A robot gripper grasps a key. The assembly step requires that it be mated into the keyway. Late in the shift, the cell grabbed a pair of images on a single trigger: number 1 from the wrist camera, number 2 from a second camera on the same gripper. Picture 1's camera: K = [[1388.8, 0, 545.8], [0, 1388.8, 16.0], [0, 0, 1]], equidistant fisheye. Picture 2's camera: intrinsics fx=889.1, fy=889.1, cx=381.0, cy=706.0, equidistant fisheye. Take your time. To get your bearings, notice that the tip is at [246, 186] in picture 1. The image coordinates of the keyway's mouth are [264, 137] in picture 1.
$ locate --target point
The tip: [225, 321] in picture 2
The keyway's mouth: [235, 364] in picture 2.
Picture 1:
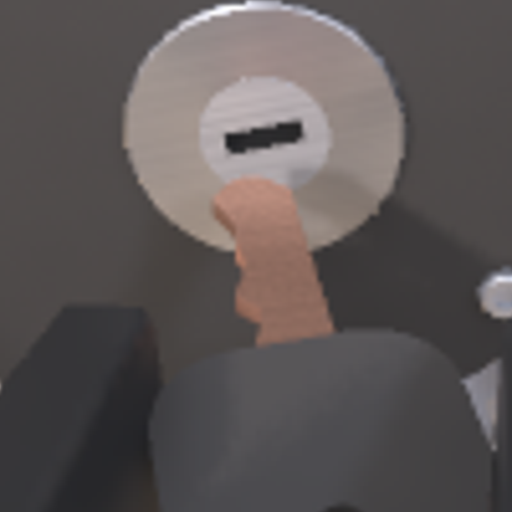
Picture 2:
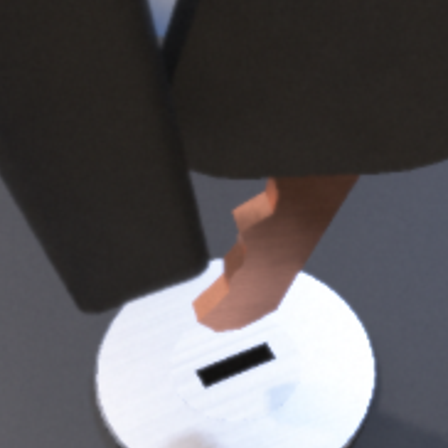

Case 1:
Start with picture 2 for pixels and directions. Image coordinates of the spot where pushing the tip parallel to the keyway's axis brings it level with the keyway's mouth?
[224, 372]
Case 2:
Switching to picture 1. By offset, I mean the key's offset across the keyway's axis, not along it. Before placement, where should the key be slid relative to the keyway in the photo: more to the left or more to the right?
It should be slid more to the right.
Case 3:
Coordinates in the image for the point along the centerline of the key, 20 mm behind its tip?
[278, 310]
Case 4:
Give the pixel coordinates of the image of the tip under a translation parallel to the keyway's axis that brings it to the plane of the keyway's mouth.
[251, 143]
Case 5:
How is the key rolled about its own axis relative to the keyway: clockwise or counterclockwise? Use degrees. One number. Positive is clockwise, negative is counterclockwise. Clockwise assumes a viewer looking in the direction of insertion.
9
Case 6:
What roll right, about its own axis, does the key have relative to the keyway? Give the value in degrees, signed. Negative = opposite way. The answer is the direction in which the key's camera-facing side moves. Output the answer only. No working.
9
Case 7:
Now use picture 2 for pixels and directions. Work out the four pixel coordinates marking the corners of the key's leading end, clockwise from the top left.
[210, 313], [234, 310], [240, 329], [216, 333]
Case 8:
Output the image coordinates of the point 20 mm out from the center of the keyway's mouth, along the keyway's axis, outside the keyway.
[241, 251]
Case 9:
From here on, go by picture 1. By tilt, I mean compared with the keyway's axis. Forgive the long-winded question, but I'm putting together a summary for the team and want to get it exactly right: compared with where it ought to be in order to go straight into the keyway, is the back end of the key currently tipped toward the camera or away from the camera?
Away
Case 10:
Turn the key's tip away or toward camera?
away
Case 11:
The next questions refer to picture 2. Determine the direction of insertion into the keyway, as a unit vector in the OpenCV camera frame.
[-0.17, 0.18, 0.97]
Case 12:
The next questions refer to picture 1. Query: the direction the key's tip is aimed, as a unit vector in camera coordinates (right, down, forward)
[-0.32, -0.48, 0.82]
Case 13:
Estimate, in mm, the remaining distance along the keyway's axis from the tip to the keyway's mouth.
9.9 mm
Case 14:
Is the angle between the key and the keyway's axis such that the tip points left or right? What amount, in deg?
13 degrees left
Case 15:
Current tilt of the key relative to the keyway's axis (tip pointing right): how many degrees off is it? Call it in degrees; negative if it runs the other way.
-13
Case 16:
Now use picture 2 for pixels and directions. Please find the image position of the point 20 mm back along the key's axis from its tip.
[285, 204]
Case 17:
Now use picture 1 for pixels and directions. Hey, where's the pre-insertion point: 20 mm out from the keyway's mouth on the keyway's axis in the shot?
[254, 229]
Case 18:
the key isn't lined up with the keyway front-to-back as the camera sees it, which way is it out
back, away from the camera
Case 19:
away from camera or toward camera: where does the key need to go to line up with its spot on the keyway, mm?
toward camera, 0.9 mm
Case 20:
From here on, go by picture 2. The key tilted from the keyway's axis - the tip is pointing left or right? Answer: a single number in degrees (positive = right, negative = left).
-13
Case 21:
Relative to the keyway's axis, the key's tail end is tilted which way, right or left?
right
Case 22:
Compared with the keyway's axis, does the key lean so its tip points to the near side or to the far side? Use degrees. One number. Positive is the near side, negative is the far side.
-4
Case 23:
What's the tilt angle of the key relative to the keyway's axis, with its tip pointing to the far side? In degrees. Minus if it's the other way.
4
